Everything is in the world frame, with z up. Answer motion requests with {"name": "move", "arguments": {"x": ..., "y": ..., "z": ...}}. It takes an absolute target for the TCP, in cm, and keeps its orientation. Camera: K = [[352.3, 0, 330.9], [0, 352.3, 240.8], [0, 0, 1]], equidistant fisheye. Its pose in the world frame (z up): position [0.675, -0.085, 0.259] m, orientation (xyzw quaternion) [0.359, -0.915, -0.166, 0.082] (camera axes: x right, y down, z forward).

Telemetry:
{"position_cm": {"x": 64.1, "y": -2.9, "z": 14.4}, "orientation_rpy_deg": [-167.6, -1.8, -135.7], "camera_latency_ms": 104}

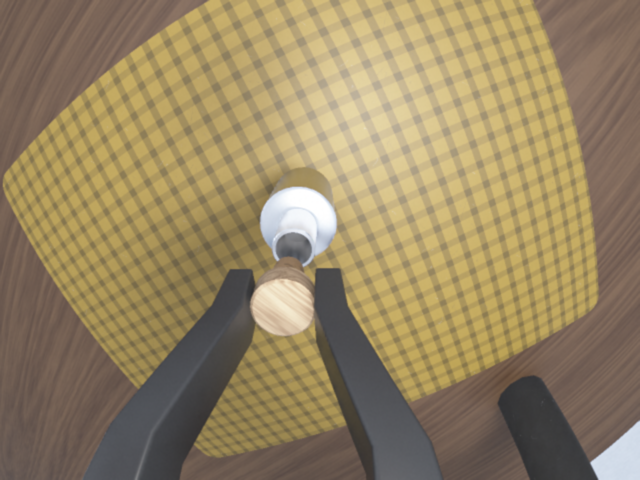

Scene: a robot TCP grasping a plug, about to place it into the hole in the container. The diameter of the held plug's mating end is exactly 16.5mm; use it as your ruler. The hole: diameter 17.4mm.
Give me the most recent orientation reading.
[-167.6, -1.8, -135.7]
